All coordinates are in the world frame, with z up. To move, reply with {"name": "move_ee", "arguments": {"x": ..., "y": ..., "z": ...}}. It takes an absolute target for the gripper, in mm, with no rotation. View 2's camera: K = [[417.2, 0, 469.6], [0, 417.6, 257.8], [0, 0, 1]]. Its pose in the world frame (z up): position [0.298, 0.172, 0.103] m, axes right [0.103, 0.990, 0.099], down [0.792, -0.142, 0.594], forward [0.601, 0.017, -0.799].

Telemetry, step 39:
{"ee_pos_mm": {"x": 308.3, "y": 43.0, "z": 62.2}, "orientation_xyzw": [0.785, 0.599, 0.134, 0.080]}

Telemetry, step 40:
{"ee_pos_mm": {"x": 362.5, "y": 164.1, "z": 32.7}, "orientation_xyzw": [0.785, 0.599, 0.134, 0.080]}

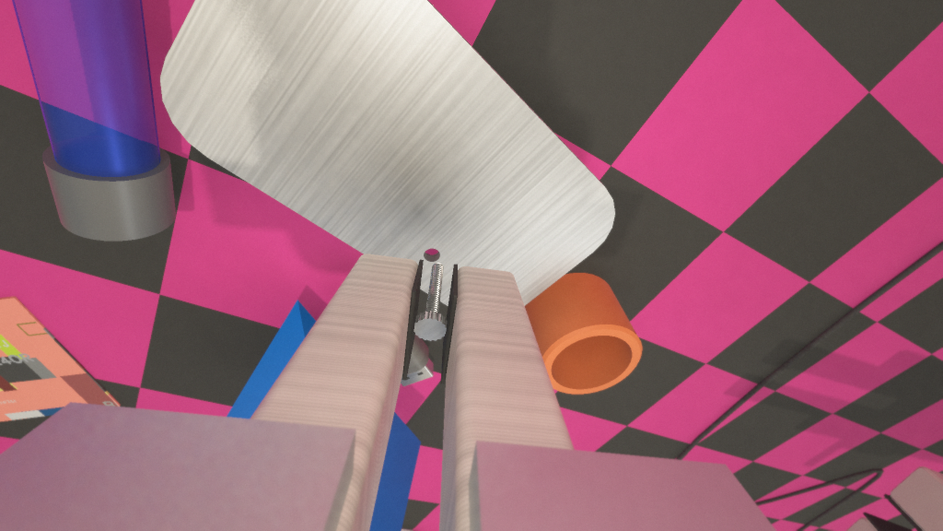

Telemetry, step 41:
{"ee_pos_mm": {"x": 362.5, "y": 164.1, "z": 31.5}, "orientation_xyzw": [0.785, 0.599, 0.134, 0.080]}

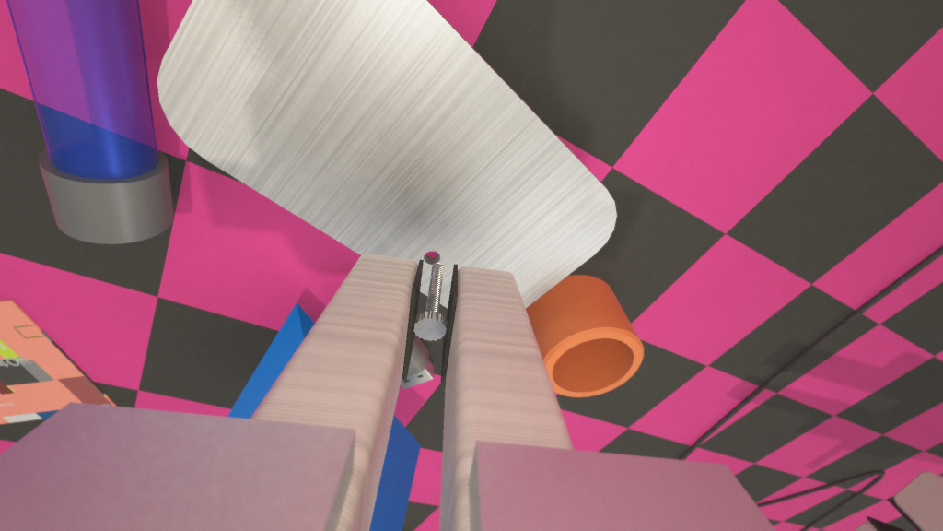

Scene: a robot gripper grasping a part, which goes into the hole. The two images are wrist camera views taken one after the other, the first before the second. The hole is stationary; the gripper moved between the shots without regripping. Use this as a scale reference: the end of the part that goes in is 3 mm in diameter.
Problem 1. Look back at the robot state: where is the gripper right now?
{"x": 362.5, "y": 164.1, "z": 31.5}
